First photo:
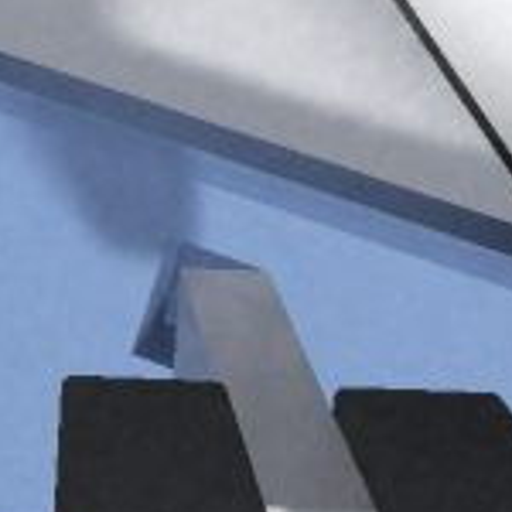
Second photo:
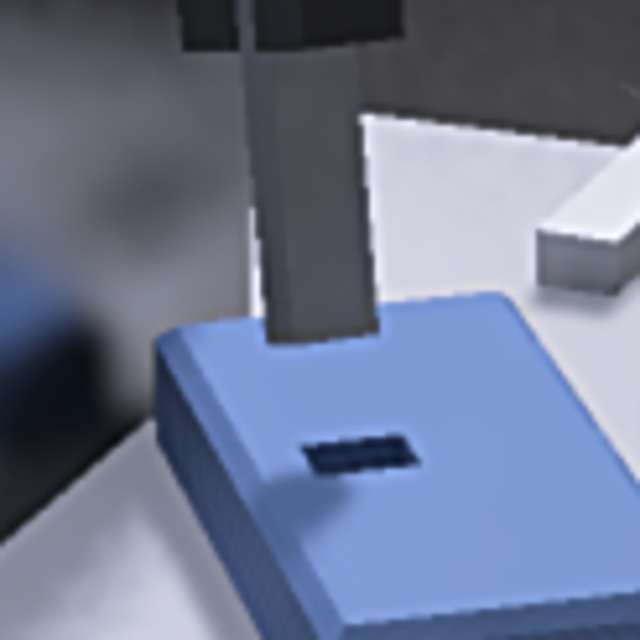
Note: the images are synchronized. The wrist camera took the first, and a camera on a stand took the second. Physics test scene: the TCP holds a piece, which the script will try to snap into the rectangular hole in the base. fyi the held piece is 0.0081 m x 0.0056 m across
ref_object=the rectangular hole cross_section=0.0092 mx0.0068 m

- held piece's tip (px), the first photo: [220, 327]
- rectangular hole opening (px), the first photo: [195, 312]
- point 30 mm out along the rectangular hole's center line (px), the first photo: [85, 432]
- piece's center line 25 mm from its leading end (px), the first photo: [273, 479]
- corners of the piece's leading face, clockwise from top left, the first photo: [181, 267], [268, 271], [258, 387], [172, 383]
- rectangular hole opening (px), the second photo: [360, 455]
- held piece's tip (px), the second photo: [322, 339]
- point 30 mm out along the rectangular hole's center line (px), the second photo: [361, 124]
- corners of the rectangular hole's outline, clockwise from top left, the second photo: [298, 445], [402, 433], [422, 465], [316, 477]
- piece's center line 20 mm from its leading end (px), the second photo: [302, 102]
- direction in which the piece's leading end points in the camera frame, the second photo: [0.11, 0.97, 0.22]
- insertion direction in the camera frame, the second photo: [0.06, 0.85, 0.52]
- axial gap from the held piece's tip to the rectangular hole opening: 9.7 mm
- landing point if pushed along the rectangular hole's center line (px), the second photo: [322, 444]
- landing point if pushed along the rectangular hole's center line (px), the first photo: [248, 294]
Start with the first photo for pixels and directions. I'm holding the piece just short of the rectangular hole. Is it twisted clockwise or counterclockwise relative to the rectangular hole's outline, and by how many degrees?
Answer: Counterclockwise, 13 degrees.
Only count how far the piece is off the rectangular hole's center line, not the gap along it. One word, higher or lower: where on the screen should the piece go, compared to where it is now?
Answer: lower
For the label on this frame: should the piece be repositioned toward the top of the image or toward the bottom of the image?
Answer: Bottom
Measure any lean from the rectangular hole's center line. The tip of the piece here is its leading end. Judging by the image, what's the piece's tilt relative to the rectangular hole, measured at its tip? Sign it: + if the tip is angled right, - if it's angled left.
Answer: -18°
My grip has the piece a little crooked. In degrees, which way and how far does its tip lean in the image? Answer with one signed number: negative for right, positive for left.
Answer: 18°
